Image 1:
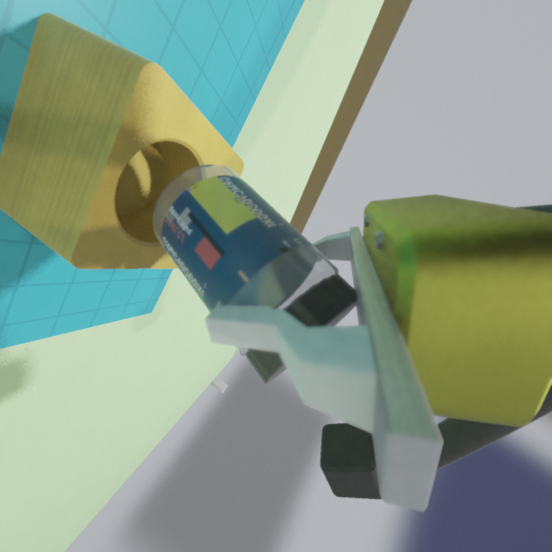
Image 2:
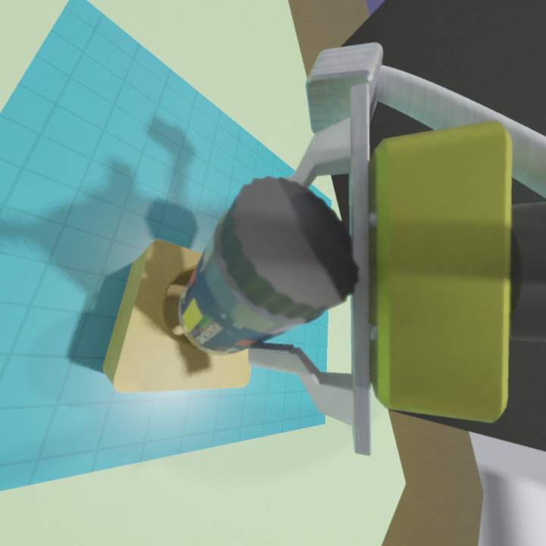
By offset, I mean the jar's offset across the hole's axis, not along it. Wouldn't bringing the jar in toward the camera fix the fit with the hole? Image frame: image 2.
Yes
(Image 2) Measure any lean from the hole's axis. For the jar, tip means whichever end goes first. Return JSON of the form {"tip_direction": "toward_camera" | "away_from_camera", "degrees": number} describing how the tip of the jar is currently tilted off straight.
{"tip_direction": "away_from_camera", "degrees": 8.5}
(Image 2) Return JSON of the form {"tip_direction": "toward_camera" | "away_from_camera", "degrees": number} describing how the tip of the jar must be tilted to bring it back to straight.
{"tip_direction": "toward_camera", "degrees": 8.5}
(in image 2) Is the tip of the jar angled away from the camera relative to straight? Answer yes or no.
yes
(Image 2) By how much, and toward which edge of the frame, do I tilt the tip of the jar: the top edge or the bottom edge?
15.5° toward the top edge
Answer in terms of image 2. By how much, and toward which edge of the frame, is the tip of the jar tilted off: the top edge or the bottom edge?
15.5° toward the bottom edge
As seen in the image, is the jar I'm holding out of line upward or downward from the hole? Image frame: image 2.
downward
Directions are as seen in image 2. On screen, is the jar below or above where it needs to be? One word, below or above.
below
